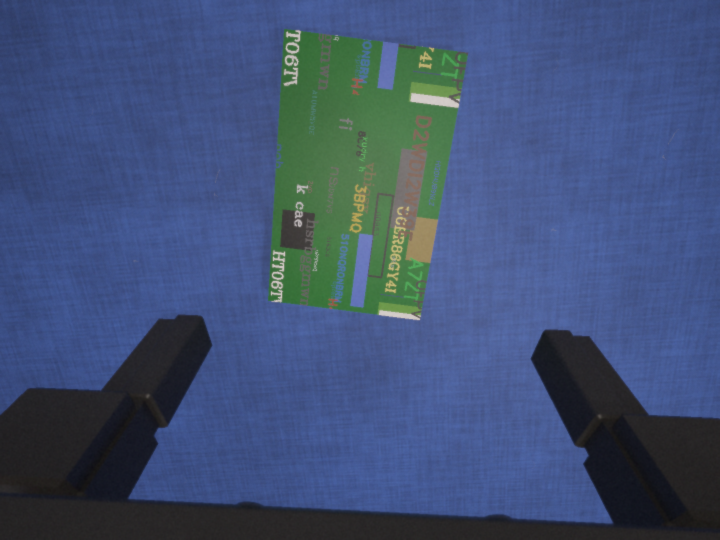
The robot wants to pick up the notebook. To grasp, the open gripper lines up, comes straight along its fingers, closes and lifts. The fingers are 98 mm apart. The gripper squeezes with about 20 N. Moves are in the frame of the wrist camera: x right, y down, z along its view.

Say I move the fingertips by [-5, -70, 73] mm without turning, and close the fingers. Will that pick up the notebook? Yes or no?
Yes

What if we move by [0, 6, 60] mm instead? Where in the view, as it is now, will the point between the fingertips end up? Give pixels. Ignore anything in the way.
[366, 324]

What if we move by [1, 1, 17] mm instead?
[371, 329]

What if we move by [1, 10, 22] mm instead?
[372, 352]

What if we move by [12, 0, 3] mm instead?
[408, 335]

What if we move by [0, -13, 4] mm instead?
[368, 293]

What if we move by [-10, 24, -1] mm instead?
[336, 417]

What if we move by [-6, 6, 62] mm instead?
[355, 322]

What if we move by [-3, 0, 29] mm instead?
[360, 322]
